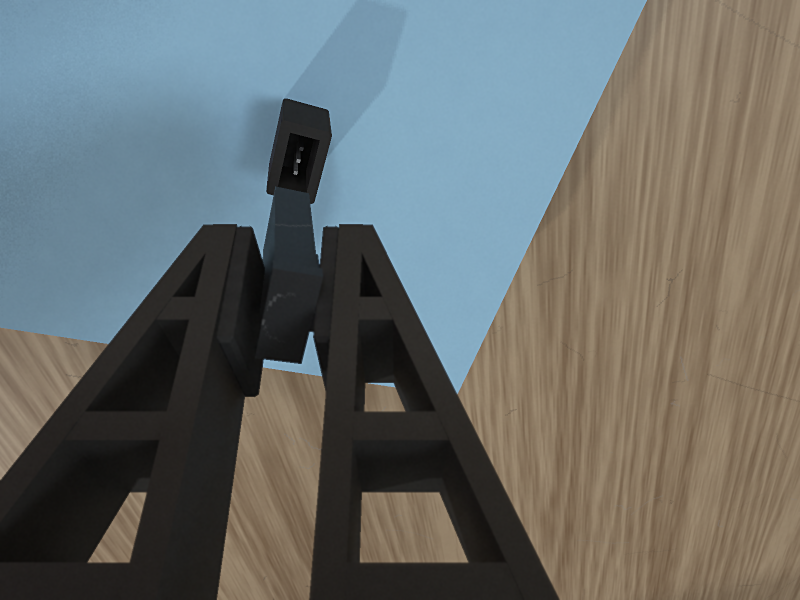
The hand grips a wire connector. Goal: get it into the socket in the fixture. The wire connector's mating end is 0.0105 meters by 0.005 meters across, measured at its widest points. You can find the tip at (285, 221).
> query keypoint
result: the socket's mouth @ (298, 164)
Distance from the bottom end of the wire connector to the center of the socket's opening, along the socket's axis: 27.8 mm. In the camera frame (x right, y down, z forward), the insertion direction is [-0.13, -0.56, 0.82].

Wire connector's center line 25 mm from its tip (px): (287, 305)
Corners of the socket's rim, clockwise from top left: (290, 132), (319, 140), (306, 193), (277, 186)
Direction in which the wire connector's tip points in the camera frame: [-0.17, -0.50, 0.85]
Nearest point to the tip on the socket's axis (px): (298, 232)
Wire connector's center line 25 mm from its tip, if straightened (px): (281, 317)
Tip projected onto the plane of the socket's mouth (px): (288, 154)

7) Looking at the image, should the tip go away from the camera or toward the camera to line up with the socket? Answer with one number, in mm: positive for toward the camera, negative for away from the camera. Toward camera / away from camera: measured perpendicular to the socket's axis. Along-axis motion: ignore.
-1.8

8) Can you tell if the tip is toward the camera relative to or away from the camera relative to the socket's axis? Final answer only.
Toward

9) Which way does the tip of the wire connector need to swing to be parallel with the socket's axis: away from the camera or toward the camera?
Toward

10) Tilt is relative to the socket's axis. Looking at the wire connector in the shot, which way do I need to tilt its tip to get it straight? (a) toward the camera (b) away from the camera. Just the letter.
a

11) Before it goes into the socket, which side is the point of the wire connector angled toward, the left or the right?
It's angled toward the left.

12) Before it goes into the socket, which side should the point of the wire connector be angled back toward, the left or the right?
It should be angled back toward the right.

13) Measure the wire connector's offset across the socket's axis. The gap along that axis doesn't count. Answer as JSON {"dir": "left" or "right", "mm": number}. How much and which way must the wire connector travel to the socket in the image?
{"dir": "right", "mm": 1.9}

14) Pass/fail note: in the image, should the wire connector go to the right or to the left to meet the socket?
To the right

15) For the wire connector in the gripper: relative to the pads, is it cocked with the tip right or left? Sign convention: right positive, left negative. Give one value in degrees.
-10

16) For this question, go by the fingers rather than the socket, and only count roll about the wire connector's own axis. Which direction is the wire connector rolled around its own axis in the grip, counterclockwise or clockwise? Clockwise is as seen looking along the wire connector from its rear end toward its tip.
Clockwise

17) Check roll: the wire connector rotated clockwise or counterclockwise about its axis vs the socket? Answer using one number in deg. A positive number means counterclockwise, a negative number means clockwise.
1

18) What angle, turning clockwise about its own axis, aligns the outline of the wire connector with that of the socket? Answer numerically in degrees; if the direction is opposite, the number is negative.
1
